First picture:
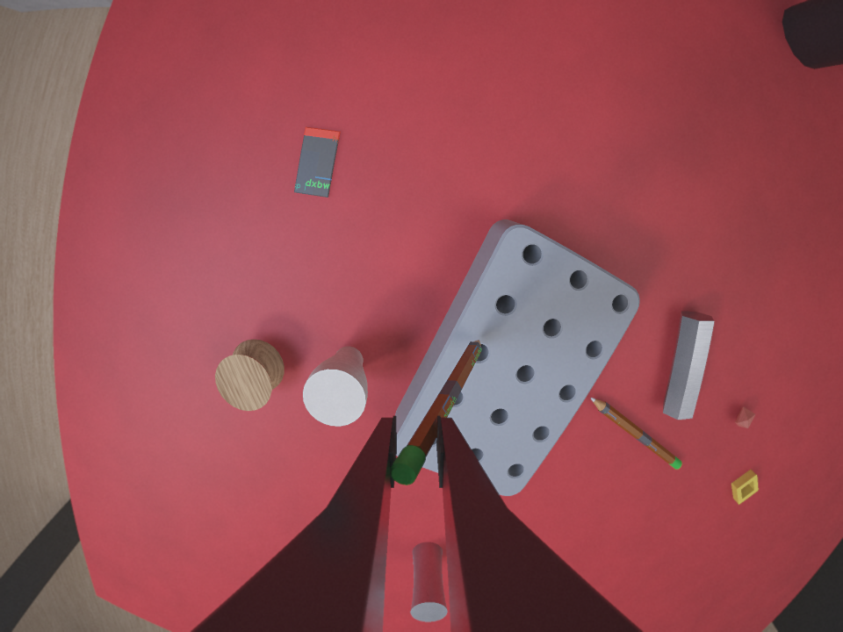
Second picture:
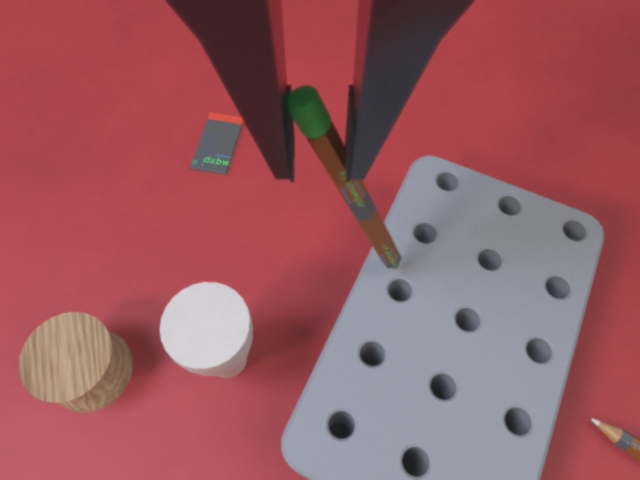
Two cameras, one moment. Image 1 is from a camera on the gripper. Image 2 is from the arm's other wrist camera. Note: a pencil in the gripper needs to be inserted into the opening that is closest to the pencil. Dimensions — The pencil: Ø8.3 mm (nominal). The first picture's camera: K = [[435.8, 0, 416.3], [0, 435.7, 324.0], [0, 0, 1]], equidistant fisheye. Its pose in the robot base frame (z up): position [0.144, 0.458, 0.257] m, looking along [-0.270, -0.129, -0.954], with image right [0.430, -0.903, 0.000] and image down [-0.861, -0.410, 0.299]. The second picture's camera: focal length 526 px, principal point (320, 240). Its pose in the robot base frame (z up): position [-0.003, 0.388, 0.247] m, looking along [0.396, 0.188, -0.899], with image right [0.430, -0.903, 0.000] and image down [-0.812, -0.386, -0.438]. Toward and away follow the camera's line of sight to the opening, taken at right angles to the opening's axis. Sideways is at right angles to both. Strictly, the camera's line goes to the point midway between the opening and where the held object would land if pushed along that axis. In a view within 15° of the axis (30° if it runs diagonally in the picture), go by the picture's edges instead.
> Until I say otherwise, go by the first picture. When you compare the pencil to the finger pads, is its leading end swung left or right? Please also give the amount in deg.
right, 19°
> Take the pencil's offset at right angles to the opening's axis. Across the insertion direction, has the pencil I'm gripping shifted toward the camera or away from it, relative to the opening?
It has shifted toward the camera.
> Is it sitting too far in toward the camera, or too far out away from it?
Too far in toward the camera
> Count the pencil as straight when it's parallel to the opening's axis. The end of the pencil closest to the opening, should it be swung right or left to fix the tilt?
It should be swung left.
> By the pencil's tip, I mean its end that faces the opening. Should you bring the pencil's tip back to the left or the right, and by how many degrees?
The left, 18°
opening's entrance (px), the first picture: (479, 353)
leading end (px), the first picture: (478, 340)
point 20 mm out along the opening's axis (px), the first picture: (485, 367)
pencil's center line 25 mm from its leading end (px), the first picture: (469, 358)
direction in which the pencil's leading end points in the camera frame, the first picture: [0.32, -0.31, 0.90]
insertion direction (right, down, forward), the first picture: [0.00, -0.30, 0.95]
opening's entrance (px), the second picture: (400, 289)
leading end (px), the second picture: (397, 269)
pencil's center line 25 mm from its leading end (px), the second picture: (384, 247)
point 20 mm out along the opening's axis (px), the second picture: (407, 271)
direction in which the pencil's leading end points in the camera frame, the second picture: [0.32, 0.39, 0.86]
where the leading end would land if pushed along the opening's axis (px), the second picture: (396, 271)
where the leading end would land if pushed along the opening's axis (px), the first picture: (478, 338)
